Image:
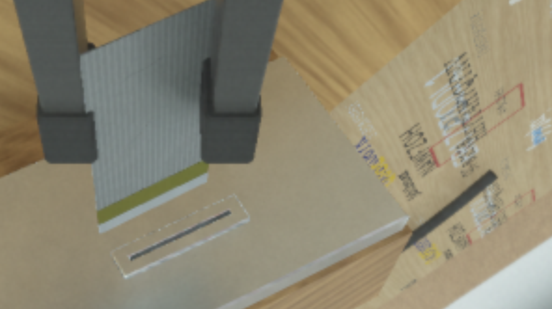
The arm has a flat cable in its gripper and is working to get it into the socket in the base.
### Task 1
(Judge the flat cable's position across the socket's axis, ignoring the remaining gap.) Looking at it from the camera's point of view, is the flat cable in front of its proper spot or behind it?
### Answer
front
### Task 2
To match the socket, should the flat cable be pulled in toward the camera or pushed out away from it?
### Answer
Pushed out
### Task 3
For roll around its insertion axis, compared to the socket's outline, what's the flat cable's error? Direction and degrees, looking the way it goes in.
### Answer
Counterclockwise 1.6°
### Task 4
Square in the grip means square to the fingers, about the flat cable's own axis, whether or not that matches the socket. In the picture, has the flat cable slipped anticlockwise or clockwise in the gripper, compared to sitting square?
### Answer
anticlockwise
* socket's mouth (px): [181, 234]
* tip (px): [153, 206]
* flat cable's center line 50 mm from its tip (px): [154, 61]
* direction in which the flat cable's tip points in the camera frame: [0.00, 0.47, 0.88]
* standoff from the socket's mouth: 19 mm
